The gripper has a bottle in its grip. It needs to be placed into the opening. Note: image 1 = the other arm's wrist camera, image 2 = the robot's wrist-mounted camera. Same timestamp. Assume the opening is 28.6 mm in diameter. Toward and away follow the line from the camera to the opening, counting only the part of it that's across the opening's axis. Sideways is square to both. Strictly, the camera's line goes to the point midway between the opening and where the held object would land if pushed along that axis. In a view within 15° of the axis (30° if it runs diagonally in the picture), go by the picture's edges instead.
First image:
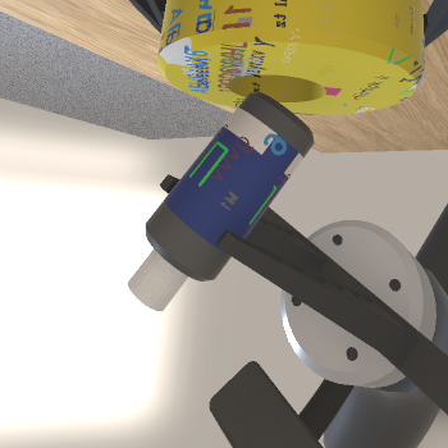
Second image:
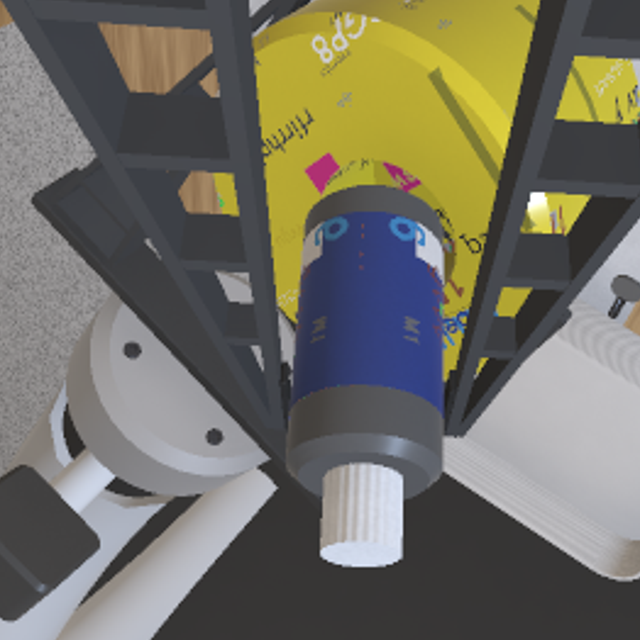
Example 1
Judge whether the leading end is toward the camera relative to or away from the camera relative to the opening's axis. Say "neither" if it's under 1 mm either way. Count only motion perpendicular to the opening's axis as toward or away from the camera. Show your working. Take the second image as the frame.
The second image: leading end at [374, 223], opening at [386, 234]
The first image: leading end at [285, 113], opening at [276, 89]
Let g be the gap along the axis, d the offset away from the second image's camera, and s the offset downward in the second image
s ≈ -2.8 mm
In the second image it looks 0.4 mm out along the axis: 0.68 g + 0.73 d + 0.01 s = 0.4
In the first image it looks 6.7 mm out along the axis: 0.96 g - 0.27 d + 0.01 s = 6.7
Solving: g = 5.7 mm, d = -4.7 mm
Answer: Toward
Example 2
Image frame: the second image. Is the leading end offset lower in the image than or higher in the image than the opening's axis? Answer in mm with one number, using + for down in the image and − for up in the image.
-2.8
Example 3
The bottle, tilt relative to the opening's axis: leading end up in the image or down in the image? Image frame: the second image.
Up
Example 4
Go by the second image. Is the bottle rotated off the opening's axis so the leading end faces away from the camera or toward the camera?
Away
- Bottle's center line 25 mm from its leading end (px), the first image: [231, 183]
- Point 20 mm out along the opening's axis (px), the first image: [271, 159]
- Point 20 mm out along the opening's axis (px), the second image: [327, 290]
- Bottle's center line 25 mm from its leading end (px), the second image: [369, 345]
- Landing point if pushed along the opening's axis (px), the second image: [390, 208]
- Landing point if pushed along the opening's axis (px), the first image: [286, 94]
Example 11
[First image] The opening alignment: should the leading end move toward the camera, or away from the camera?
Toward
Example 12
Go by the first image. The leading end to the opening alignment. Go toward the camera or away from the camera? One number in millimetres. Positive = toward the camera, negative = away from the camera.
4.6
